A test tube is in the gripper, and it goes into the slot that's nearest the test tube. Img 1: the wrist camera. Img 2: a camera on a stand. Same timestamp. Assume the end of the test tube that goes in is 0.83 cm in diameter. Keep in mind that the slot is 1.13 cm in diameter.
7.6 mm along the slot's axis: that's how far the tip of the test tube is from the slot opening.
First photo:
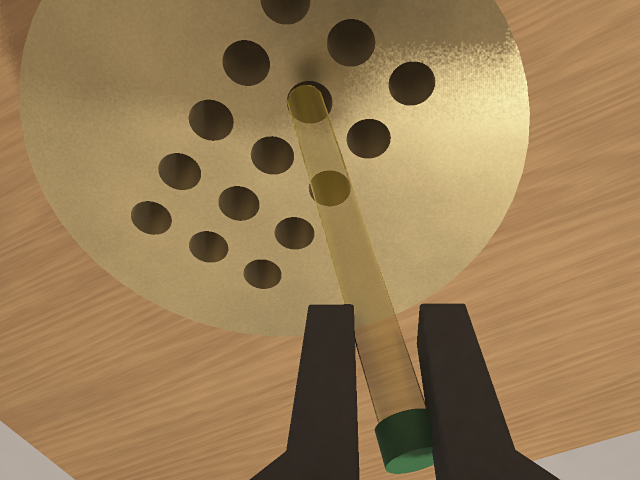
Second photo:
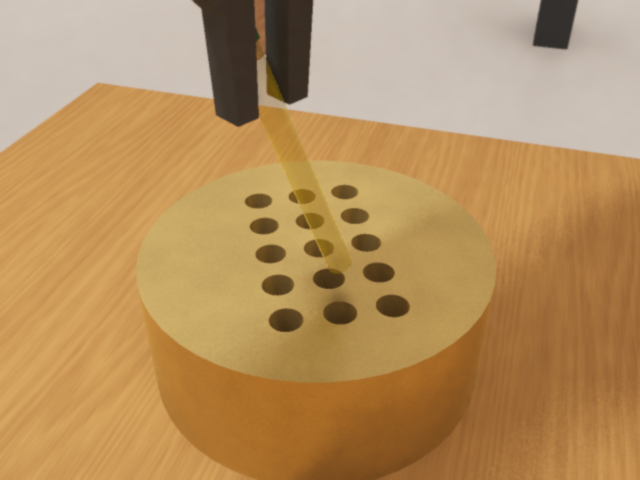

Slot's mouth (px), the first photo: (309, 102)
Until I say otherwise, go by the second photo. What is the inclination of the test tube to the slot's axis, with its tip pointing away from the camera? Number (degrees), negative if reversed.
-1
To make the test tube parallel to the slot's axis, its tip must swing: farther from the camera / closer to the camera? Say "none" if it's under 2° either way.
none
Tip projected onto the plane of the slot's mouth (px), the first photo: (305, 84)
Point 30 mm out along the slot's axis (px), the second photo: (329, 206)
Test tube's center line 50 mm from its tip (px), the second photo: (286, 141)
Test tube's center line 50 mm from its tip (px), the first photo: (356, 266)
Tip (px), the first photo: (304, 97)
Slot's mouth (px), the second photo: (328, 278)
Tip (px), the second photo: (340, 266)
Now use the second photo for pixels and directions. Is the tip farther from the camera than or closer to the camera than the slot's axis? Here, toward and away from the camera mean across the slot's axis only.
Closer
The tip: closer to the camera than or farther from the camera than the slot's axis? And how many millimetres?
Closer, 2.5 mm
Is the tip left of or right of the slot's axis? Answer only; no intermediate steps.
Right
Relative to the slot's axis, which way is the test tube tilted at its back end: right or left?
Left
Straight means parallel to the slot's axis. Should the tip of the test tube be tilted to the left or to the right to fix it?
The tip should be tilted to the left.
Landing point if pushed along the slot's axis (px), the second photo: (340, 283)
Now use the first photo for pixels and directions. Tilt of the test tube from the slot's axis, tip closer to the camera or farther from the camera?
Closer
